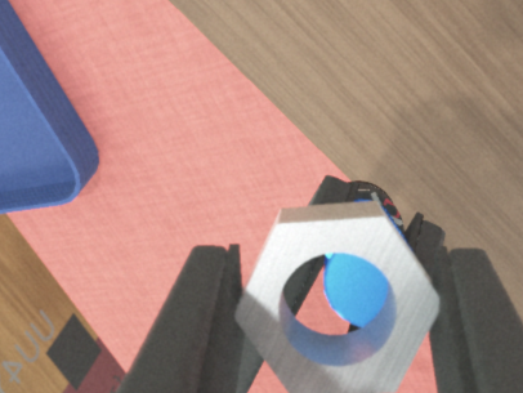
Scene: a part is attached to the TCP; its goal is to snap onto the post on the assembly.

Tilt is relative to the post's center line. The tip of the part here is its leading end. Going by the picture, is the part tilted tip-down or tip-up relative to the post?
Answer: tip-up
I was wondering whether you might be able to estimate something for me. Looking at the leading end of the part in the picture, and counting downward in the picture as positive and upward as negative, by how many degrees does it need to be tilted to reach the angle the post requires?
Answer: +4°
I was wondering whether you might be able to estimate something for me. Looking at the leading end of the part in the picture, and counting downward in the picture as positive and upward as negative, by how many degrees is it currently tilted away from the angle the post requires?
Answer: -4°
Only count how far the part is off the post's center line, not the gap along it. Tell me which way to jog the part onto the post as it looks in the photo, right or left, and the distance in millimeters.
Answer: Right, 6 millimeters
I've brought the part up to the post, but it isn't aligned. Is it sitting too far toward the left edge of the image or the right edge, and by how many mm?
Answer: The left edge, 6 mm
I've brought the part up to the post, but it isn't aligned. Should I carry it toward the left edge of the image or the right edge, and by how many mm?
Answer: The right edge, 6 mm
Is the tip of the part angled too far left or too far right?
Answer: Too far left
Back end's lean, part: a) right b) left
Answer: a
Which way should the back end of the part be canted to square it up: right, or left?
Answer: It should be canted left.
